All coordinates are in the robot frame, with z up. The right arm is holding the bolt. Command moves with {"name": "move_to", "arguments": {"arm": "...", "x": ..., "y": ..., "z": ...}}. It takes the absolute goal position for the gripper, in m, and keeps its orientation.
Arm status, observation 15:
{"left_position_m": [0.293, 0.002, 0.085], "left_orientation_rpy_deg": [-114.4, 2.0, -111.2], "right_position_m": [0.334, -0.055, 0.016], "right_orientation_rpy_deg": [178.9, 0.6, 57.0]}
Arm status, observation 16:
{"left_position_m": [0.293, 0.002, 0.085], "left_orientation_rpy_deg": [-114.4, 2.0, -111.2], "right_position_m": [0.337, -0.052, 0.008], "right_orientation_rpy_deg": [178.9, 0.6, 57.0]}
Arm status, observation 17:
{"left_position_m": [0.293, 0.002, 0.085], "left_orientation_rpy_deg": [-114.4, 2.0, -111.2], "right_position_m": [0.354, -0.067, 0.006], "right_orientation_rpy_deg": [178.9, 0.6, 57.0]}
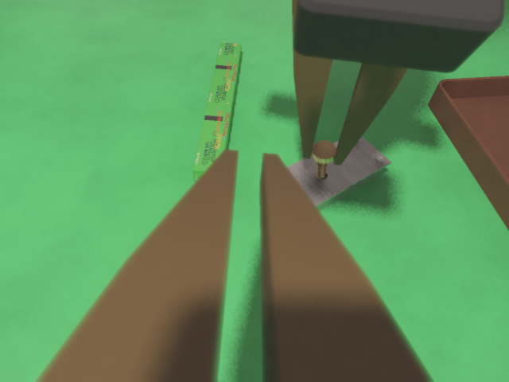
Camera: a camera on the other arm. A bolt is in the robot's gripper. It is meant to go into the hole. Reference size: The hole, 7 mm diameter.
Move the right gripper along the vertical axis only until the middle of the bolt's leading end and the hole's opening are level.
{"name": "move_to", "arguments": {"arm": "right", "x": 0.354, "y": -0.067, "z": 0.006}}
